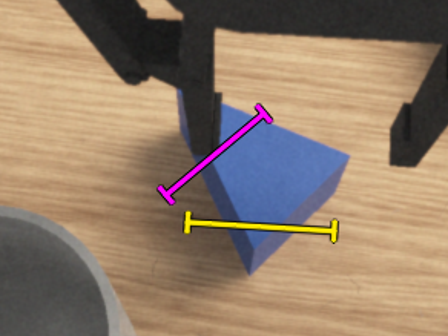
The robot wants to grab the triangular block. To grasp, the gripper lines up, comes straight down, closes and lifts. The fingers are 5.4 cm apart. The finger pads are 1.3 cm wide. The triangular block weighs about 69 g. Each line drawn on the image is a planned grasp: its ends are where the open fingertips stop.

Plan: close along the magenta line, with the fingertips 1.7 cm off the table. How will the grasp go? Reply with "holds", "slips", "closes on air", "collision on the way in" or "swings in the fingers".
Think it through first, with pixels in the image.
Open fingertips: (166, 195) and (263, 113)
Way in: clear.
The fingers overlap it by 2.6 cm from their tips.
Width at the pads: 2.2 cm
Once gripped, the pads press on it about 20° from head-on.
Weight: about 69 g
Center of mass: (256, 181), 2.1 cm horizontally from the middle of where it's gripped
The pads can hold that.
Answer: holds
